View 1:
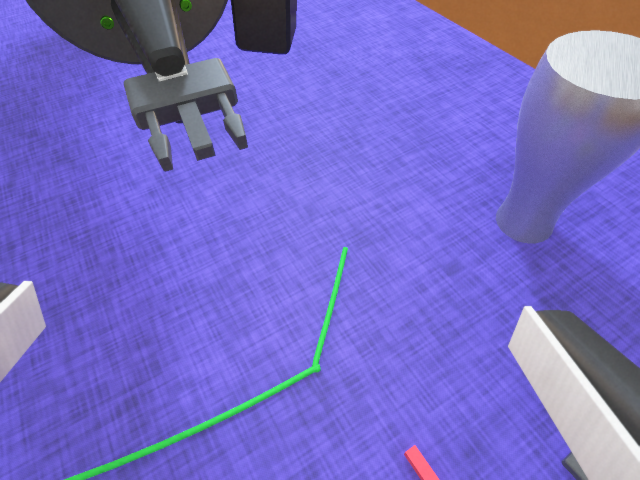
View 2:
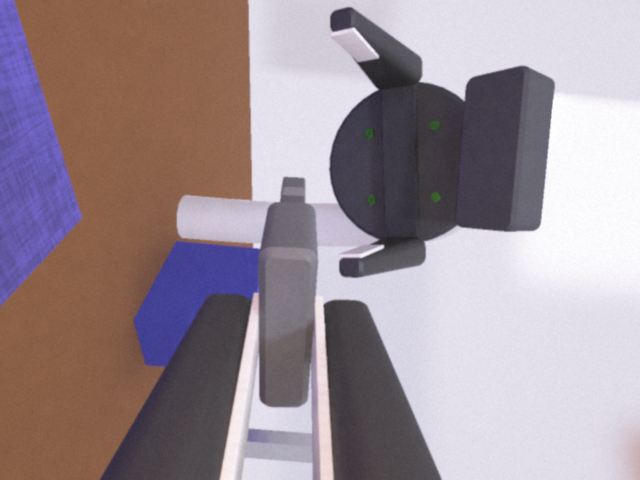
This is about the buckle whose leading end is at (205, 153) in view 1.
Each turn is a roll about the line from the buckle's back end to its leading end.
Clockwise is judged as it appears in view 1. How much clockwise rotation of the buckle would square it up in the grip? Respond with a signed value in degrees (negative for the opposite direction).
-1

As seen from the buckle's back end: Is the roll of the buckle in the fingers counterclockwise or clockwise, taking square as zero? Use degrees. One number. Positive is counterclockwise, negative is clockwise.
+1

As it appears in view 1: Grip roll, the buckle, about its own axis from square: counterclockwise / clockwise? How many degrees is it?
Clockwise, 1 degree
